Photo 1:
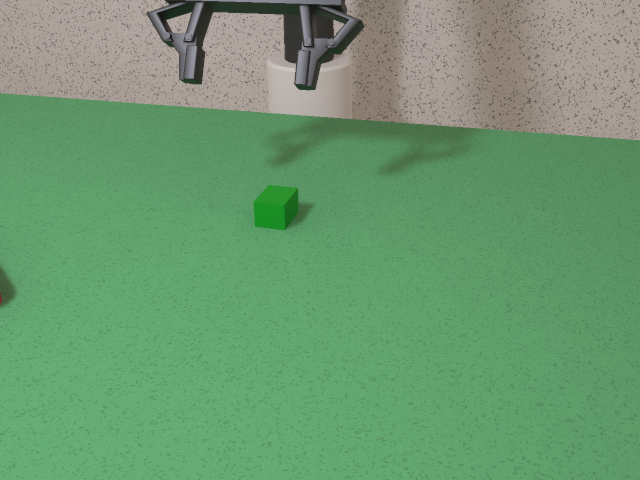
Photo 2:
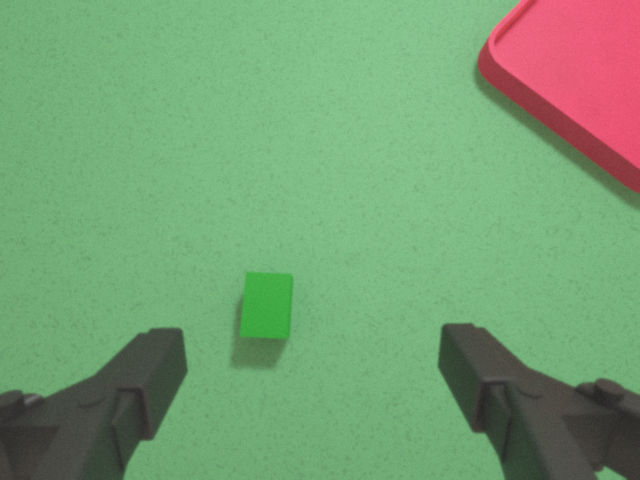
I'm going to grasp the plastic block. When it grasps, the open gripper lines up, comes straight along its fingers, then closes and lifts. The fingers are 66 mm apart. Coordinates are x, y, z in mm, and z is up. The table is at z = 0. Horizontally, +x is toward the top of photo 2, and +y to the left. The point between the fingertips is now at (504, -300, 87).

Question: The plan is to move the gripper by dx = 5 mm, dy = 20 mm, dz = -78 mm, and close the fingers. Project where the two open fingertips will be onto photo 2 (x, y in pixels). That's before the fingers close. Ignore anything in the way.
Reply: (200, 328) and (340, 326)

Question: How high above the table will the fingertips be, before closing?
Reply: 9 mm

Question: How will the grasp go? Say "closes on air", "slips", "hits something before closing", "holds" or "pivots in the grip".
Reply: holds
